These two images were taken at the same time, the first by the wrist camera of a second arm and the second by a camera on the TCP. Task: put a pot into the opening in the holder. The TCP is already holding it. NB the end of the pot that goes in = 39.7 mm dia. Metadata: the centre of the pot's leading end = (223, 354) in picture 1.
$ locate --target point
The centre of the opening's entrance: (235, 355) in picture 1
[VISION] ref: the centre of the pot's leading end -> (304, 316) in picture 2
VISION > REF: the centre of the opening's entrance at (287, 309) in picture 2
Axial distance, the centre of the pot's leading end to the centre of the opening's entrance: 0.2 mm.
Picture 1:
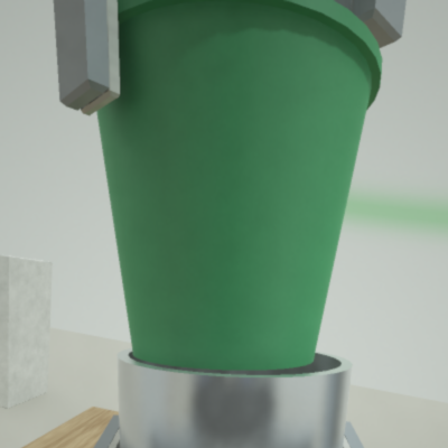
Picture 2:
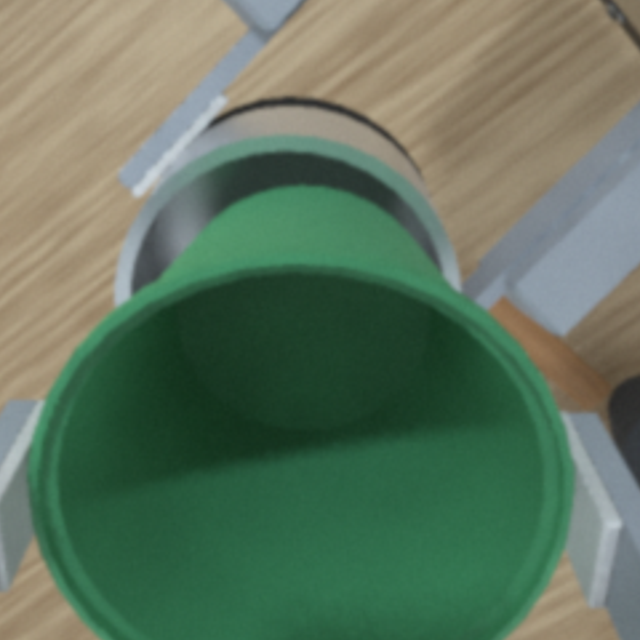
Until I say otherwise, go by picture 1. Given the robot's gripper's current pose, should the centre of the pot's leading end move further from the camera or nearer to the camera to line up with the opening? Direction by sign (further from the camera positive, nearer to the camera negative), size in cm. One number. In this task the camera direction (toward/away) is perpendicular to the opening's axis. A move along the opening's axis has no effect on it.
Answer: +0.10
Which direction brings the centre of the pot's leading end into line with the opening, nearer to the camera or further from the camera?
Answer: further
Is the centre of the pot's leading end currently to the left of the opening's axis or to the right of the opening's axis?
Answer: left
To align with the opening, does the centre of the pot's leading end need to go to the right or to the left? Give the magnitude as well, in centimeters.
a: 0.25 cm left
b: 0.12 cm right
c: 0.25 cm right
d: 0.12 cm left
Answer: c
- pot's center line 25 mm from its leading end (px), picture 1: (227, 235)
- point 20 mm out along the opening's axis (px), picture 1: (238, 262)
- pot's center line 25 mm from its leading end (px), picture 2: (302, 392)
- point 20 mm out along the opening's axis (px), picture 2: (283, 365)
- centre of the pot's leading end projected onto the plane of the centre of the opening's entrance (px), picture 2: (304, 316)
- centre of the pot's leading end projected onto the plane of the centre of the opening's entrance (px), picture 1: (223, 355)
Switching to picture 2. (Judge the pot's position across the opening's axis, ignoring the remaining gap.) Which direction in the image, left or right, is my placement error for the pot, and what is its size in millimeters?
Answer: Right, 2.5 mm
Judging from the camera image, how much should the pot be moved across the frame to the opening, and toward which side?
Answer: 2.5 mm toward the left
